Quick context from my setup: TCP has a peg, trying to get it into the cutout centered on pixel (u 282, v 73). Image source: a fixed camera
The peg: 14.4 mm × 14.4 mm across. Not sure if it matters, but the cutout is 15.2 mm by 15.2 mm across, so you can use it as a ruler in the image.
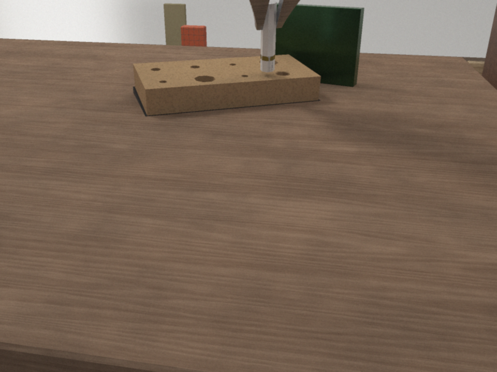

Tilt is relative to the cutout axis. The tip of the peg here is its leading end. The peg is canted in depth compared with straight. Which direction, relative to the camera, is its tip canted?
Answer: Away from the camera

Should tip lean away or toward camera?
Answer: toward

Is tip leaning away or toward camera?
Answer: away

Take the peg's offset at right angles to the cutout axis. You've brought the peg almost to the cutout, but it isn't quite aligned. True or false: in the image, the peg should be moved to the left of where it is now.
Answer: False

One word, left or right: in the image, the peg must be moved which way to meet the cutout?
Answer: right

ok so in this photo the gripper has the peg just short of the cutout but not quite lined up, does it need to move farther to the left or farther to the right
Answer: farther to the right
